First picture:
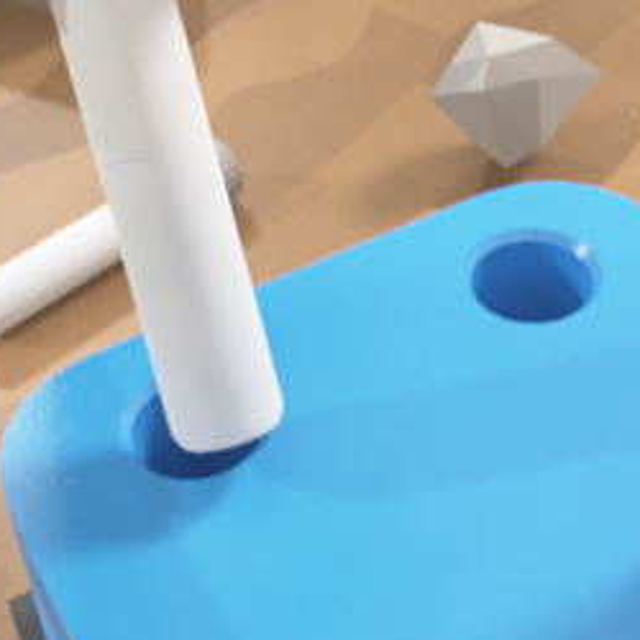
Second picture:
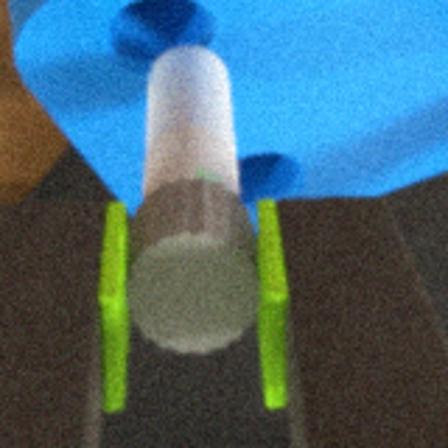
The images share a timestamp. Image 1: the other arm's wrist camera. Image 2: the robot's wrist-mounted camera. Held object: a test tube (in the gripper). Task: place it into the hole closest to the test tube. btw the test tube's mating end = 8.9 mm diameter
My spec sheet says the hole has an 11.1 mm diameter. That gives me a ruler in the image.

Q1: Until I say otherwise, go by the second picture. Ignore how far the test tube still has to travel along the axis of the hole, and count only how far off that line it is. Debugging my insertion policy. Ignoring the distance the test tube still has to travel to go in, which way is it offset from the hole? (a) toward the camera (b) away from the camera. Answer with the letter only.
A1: b

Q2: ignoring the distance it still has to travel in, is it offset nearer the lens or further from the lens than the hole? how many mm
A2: further from the lens, 5 mm

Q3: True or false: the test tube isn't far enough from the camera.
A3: False

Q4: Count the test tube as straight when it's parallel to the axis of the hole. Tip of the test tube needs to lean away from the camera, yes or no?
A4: No

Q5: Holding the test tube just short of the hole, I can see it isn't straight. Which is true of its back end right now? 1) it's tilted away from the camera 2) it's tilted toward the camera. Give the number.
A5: 2

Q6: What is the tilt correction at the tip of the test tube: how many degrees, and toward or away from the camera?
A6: 30° toward the camera

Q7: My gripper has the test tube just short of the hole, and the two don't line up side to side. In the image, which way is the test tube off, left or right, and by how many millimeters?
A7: Right, 2 mm

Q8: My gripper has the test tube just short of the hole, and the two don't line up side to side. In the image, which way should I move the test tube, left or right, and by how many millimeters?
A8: Left, 2 mm

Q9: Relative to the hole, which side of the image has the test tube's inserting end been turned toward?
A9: Right

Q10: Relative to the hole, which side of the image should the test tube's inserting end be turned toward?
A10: Left

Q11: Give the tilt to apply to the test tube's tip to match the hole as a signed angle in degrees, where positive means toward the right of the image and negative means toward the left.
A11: -4°
